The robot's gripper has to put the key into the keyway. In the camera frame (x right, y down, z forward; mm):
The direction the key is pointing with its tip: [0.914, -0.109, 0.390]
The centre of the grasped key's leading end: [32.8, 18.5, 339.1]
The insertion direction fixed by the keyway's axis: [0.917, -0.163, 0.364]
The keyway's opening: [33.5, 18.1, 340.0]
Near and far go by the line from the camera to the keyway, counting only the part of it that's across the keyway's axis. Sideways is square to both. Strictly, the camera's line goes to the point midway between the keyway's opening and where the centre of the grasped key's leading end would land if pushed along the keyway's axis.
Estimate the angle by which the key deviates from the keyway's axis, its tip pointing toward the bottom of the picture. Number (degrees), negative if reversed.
+3
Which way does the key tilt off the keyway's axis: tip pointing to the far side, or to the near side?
far side
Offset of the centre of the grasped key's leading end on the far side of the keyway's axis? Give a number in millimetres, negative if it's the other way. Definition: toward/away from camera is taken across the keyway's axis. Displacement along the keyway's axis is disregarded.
-0.5
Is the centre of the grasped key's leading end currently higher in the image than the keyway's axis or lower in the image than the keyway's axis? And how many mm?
lower, 0.3 mm
